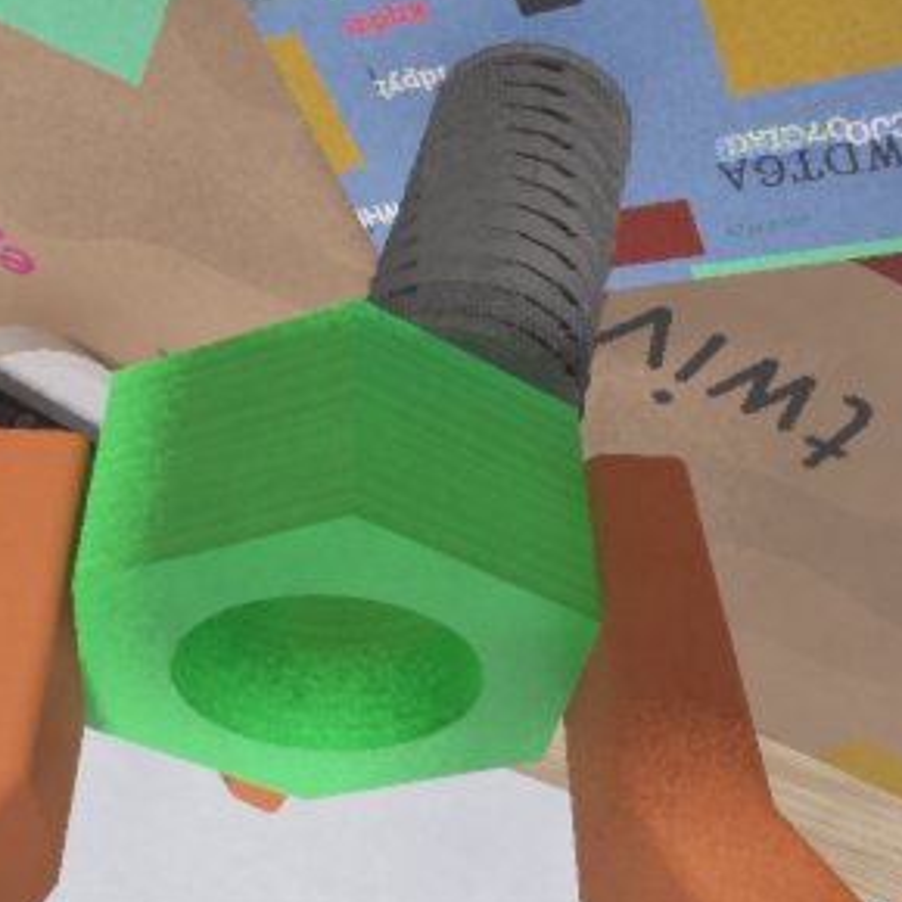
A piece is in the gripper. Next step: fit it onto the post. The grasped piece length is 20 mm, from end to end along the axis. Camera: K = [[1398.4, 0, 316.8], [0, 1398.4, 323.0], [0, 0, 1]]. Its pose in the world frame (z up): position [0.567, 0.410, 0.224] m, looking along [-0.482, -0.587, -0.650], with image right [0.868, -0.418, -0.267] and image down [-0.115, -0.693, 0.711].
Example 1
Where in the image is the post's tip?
(457, 405)
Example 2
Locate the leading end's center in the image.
(334, 469)
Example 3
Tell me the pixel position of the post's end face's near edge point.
(482, 333)
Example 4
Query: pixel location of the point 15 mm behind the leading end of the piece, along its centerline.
(328, 618)
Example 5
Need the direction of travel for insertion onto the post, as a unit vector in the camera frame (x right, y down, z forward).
[0.27, -0.71, 0.65]
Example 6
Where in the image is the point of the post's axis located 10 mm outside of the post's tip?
(435, 486)
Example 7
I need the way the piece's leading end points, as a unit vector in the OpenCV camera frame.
[0.04, -0.73, 0.68]
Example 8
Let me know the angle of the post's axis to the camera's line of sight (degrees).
51
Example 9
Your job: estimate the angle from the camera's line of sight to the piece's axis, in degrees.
53
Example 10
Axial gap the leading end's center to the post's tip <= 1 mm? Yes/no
no
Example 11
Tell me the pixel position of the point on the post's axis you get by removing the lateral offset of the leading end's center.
(425, 523)
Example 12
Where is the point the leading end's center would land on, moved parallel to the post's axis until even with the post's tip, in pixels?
(373, 353)
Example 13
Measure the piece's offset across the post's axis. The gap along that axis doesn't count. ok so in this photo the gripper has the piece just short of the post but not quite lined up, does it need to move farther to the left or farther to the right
farther to the right
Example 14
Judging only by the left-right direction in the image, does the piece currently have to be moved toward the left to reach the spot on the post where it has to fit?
No
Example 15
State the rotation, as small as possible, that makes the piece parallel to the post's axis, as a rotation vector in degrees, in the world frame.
[-5, -12, 0]
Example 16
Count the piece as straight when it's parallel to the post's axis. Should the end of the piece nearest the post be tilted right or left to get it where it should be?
right
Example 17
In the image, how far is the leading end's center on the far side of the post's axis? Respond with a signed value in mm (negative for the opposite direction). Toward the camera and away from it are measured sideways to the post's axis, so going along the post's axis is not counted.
-3.8
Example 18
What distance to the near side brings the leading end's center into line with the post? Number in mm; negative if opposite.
-3.8
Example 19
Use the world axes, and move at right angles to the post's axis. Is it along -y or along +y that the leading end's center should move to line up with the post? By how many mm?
8.1 mm -y
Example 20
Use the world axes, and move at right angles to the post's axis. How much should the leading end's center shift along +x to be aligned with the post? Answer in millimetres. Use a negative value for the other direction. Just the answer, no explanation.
5.5
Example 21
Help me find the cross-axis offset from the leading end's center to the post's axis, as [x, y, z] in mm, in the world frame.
[5.5, -8.1, 0.0]
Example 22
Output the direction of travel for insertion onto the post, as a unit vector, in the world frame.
[0.00, 0.00, -1.00]
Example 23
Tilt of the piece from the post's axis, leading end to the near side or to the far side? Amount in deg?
2° to the far side
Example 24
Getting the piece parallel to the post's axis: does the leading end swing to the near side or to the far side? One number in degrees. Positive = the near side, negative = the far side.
2
